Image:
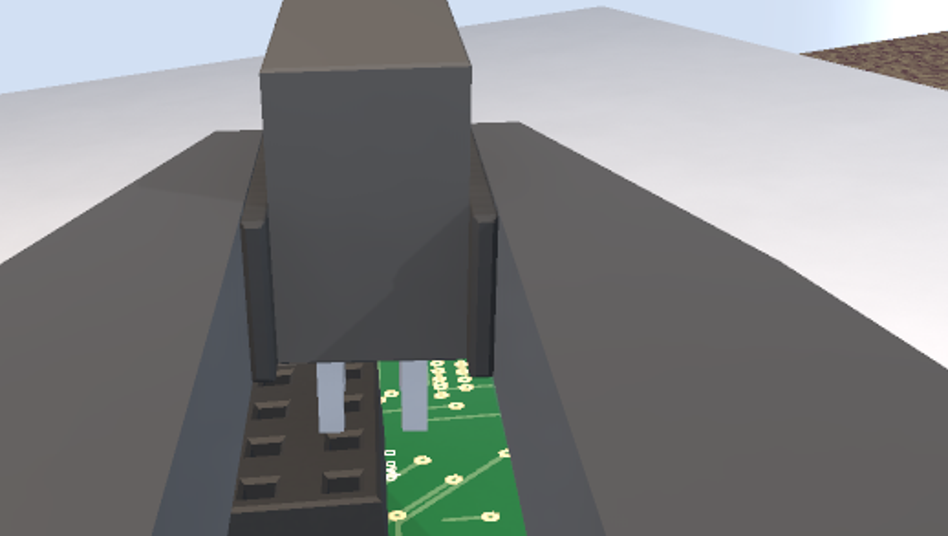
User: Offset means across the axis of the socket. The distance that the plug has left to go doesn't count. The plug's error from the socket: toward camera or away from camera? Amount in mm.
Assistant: Away from camera, 5.7 mm.

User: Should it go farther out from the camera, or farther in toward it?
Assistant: Farther in toward the camera, 5.7 mm.

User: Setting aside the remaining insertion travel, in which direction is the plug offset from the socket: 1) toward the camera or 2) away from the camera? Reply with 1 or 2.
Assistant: 2

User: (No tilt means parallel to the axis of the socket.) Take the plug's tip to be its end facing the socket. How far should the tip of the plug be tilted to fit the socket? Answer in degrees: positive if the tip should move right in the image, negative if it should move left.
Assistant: +3.8°

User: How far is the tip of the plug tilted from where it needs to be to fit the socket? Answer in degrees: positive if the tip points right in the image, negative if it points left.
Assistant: -3.8°

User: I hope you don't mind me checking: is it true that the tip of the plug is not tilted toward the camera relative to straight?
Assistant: Yes

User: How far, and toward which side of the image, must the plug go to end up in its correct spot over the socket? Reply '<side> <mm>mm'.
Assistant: left 7.5mm
